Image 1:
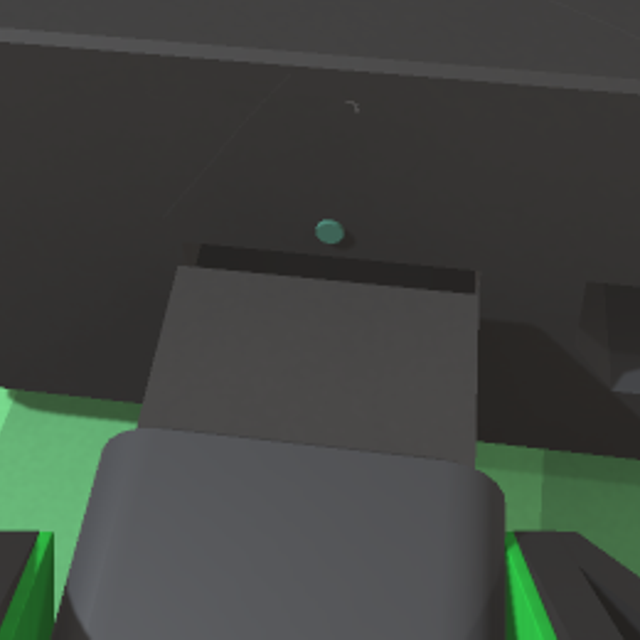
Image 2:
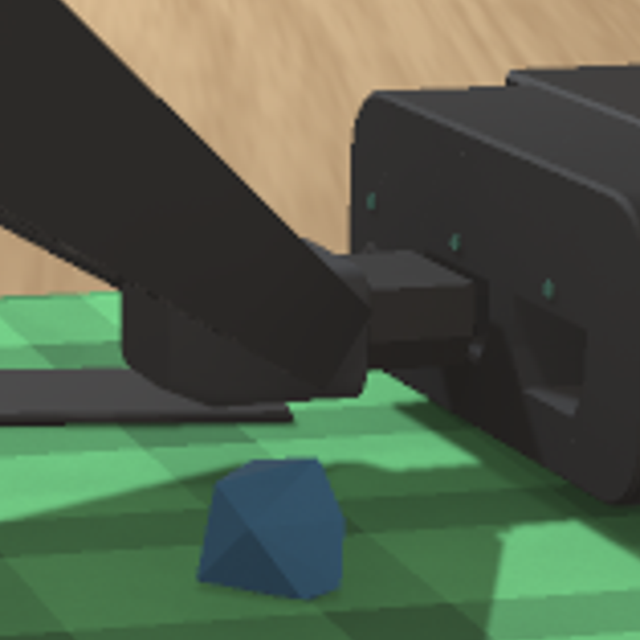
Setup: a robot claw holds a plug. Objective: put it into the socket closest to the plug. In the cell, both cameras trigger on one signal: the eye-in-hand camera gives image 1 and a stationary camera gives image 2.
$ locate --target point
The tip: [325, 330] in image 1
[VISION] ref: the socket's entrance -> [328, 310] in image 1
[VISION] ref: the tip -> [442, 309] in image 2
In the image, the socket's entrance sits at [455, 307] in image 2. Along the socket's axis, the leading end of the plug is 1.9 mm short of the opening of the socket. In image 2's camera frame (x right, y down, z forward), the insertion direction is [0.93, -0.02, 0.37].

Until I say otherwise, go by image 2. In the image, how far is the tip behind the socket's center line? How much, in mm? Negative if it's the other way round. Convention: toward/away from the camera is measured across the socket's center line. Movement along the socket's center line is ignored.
0

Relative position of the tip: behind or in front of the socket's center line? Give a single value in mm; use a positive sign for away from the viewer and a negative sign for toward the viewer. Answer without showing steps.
0

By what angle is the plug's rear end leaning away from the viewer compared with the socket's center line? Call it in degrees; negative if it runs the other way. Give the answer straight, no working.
0

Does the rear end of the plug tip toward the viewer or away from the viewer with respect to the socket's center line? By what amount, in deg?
0°

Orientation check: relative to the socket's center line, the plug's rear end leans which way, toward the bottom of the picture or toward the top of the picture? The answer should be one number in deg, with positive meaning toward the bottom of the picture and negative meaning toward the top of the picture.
0

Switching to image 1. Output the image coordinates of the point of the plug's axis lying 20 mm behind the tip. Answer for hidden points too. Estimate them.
[292, 578]

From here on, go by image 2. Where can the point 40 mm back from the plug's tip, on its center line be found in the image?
[162, 327]

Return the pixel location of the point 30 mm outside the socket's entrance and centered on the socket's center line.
[247, 321]

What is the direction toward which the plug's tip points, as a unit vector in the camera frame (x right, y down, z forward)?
[0.93, -0.02, 0.37]

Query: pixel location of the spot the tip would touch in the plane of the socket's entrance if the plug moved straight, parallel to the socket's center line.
[455, 308]

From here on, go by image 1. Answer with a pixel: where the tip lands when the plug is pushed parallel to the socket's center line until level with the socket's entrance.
[328, 310]
